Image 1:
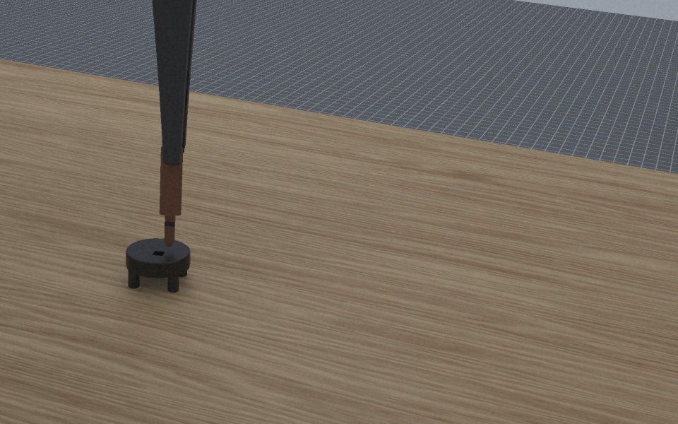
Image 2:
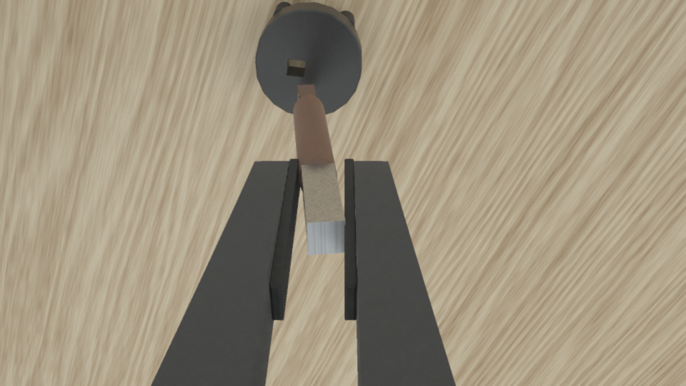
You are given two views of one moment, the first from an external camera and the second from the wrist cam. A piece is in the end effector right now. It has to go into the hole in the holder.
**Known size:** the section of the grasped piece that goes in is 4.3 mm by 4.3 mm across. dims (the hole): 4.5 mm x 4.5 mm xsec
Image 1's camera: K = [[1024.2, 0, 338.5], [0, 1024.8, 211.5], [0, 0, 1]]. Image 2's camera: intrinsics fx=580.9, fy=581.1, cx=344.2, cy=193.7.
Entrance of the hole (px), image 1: [158, 253]
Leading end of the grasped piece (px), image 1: [169, 246]
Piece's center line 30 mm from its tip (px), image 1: [171, 182]
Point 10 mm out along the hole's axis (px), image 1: [158, 233]
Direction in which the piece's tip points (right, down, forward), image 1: [-0.07, 0.96, 0.27]
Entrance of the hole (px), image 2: [295, 68]
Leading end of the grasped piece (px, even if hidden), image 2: [305, 89]
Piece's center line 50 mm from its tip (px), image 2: [319, 190]
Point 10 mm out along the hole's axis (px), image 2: [293, 82]
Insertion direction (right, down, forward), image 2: [0.00, -0.53, 0.85]
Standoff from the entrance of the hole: 2.8 mm
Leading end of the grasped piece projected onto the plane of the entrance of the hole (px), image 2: [306, 85]
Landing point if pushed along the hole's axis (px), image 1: [169, 251]

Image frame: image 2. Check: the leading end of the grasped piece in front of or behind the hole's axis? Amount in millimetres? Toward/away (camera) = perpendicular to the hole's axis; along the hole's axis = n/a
Behind, 4.0 mm

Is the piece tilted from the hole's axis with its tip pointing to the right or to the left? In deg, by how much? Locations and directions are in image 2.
Left, 6 degrees

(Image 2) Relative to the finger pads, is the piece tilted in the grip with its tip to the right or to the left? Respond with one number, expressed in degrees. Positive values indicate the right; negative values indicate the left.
-6

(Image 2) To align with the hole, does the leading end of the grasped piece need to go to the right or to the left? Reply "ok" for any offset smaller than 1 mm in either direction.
Left

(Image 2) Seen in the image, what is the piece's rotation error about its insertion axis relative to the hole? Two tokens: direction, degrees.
anticlockwise 8

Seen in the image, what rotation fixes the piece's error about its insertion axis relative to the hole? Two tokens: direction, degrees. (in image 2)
clockwise 8

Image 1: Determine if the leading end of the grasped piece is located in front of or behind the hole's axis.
Behind

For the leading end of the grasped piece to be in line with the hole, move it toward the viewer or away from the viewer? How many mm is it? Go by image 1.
Toward, 1.9 mm
